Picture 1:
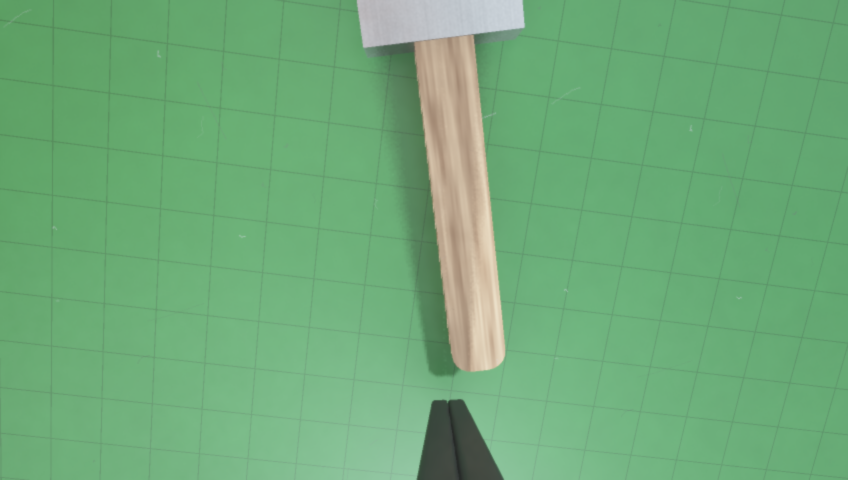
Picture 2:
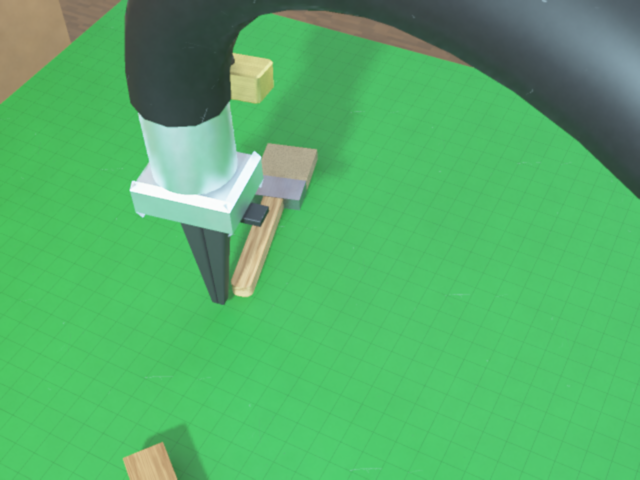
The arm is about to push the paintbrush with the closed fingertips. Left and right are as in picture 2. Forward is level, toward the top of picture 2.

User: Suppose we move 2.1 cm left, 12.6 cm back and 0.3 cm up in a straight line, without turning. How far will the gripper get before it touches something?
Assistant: All the way
